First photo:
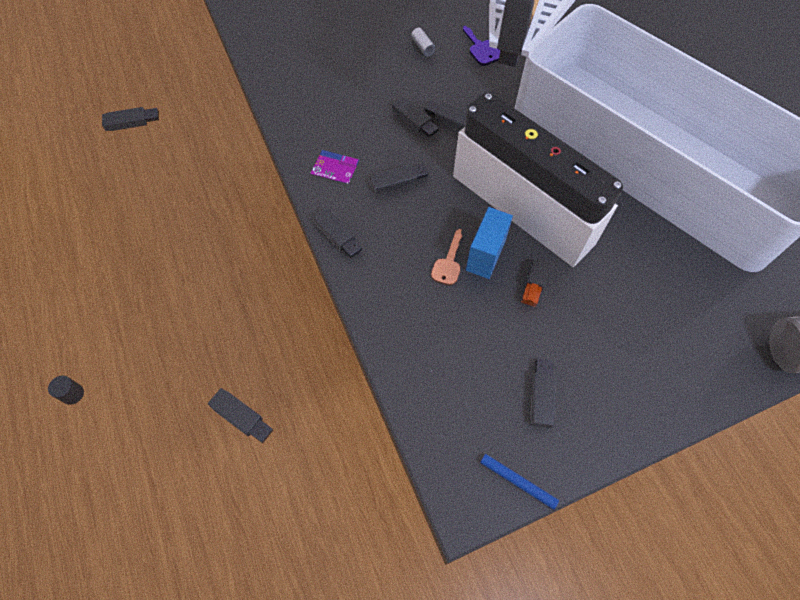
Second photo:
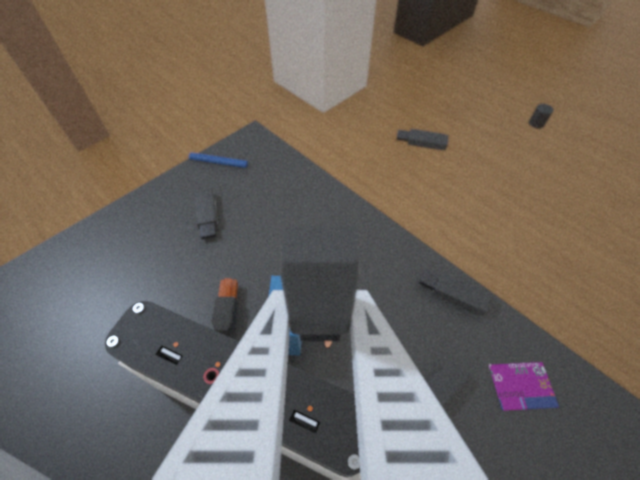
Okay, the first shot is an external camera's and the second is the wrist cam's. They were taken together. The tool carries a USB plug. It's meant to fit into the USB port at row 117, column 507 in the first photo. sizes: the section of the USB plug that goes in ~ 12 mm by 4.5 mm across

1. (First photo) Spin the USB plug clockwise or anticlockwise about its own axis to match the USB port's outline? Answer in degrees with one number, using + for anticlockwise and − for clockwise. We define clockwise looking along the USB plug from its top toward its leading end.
-24
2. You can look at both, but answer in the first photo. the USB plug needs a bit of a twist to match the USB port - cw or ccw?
cw
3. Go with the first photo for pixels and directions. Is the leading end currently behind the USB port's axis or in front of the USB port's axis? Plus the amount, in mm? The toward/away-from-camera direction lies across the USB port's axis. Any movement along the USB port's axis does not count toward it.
14.0 mm in front
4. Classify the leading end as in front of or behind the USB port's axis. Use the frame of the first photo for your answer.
In front
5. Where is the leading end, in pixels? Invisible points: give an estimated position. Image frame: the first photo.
x=507, y=63
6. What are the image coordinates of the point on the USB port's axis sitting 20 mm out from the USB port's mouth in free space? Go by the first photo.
x=512, y=97
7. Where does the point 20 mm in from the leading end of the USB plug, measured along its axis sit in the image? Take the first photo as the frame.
x=512, y=37
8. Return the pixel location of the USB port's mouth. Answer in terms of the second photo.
x=304, y=421
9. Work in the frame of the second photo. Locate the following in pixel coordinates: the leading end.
x=319, y=334
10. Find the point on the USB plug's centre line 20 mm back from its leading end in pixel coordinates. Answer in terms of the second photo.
x=320, y=307
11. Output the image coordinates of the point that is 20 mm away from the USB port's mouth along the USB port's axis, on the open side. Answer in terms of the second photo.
x=302, y=412
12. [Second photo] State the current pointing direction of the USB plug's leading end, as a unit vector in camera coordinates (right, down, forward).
[0.00, 0.57, 0.83]
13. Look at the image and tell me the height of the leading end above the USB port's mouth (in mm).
61.8
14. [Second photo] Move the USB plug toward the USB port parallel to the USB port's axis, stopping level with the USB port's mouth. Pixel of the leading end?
x=319, y=383
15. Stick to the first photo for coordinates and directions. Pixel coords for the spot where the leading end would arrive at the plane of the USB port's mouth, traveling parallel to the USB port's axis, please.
x=494, y=129
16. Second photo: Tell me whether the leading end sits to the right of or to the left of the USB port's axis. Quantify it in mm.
6.4 mm right
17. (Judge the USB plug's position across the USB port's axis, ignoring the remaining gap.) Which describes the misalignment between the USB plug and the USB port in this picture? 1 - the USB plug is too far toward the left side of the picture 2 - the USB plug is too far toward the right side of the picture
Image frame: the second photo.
2
